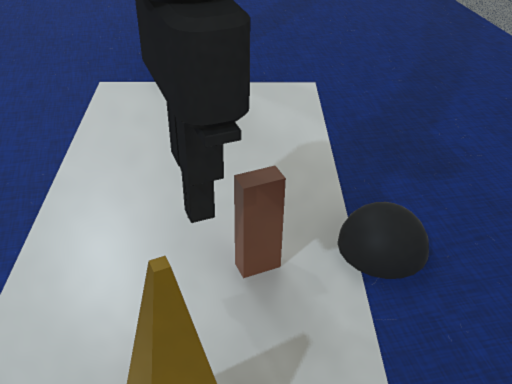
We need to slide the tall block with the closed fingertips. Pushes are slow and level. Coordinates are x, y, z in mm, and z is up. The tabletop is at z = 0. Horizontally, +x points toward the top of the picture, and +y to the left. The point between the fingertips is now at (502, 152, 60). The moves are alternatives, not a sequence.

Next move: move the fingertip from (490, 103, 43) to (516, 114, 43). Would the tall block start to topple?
Yes

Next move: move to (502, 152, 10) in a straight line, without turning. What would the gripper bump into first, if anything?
Nothing
